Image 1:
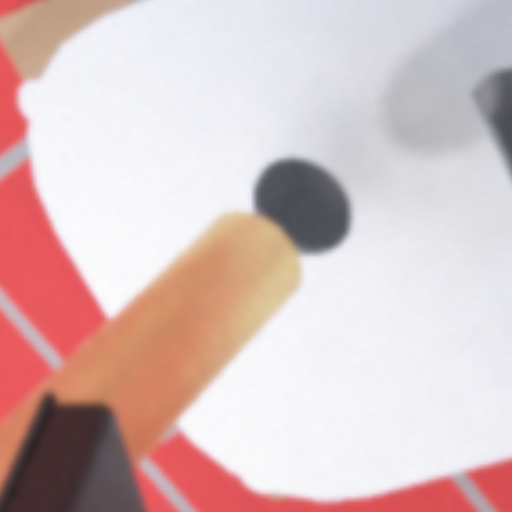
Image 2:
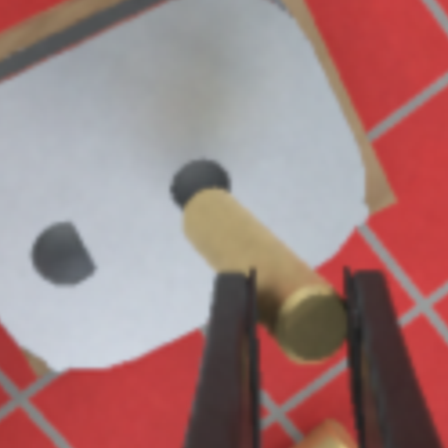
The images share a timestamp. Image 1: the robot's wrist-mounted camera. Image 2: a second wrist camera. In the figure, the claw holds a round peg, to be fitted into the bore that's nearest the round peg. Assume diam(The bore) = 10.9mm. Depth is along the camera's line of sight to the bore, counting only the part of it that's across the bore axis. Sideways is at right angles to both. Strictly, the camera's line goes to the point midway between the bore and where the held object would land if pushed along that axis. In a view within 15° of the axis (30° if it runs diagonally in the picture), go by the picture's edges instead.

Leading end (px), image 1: (260, 251)
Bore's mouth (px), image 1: (301, 207)
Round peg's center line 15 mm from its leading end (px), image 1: (172, 340)
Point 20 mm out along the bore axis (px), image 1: (219, 291)
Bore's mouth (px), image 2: (201, 188)
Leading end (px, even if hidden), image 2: (210, 218)
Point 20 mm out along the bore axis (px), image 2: (219, 249)
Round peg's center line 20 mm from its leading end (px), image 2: (251, 261)
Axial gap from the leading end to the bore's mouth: 11 mm
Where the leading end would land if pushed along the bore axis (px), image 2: (200, 187)
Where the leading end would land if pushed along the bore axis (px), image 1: (302, 209)
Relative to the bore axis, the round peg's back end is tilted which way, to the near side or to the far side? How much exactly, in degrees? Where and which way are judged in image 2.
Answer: 7 degrees to the near side
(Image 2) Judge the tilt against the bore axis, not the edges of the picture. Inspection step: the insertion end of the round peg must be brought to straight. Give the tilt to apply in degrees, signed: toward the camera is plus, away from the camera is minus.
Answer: 7°
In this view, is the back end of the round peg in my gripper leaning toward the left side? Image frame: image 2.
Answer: No
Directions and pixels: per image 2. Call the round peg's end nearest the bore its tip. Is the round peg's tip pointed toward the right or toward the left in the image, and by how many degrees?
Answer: Toward the left, 12°
